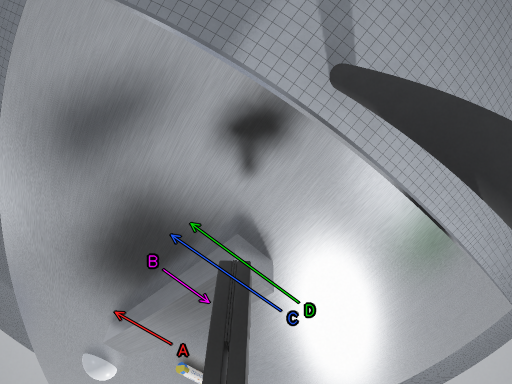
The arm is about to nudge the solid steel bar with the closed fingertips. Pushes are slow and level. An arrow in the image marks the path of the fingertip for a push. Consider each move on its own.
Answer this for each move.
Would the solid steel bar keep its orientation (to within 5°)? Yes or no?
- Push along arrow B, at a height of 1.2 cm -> No
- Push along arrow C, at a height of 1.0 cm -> No
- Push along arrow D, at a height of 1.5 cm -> No
